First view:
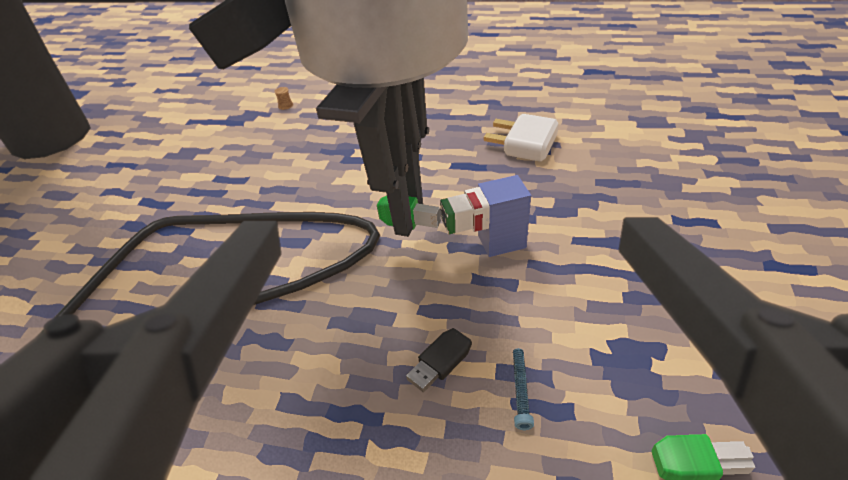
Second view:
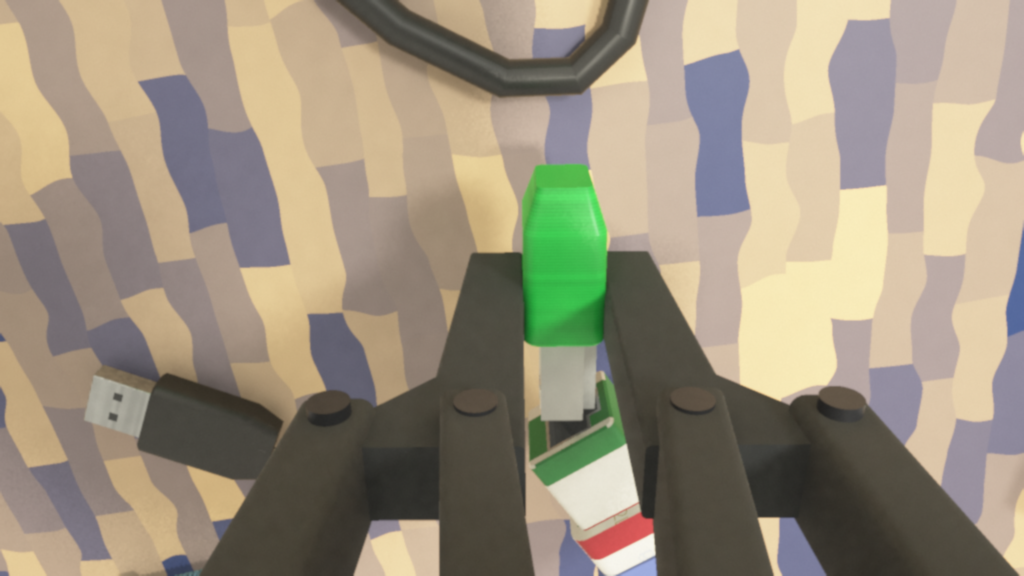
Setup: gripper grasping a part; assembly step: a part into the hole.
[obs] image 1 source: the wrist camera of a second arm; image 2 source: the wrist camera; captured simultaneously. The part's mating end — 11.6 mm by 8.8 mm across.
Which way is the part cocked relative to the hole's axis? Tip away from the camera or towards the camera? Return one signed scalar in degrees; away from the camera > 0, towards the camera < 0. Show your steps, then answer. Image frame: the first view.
If it were straight, the part would be seen about 80° from end-on
It's seen about 106° from end-on
Its rear end leans 106 - 80 = 26° away from the camera, so its tip points towards the camera
Final answer: -26
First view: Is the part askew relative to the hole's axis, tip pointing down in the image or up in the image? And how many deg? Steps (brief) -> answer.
Tip at (438, 217)
30 mm back along its center line: (392, 210)
If it were straight, that would be at (390, 228)
The difference has a component of 17.8 px up in the image
At about 1.64 px/mm, that's 17.8 / 1.64 = 10.9 mm
Its rear end leans asin(10.9 / 30) = 21° that way, so its tip points down in the image
Final answer: 21 degrees down
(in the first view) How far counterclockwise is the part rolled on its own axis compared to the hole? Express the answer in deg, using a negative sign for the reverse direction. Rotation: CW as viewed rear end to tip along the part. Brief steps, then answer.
Across its tip, its midline runs from (438, 210) to (439, 224)
Matched to the hole, that would run from (438, 210) to (439, 224)
So it's rolled about 0°
Final answer: 0
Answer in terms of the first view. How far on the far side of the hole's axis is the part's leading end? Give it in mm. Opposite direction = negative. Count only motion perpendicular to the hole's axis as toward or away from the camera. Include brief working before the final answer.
The first view: tip at (438, 217), hole at (444, 217)
The second view: tip at (559, 401), hole at (566, 416)
Let g be the gap along the axis, d the offset away from the first view's camera, and s the offset downward in the first view
s ≈ -0.5 mm
In the first view it looks 3.1 mm out along the axis: 0.98 g + 0.19 d = 3.1
In the second view it looks 0.6 mm across the axis (right is positive): 0.91 d - 0.42 s = 0.6
Solving: g = 3.1 mm, d = 0.4 mm
Final answer: 0.4
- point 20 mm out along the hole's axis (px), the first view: (412, 224)
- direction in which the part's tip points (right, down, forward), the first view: [0.94, 0.16, -0.30]
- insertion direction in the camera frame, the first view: [0.96, -0.23, 0.13]
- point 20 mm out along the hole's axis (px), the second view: (498, 329)
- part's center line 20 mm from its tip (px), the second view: (561, 291)
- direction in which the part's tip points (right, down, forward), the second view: [0.01, 0.91, 0.41]
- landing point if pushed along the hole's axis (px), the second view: (570, 414)
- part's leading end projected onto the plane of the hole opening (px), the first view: (443, 216)
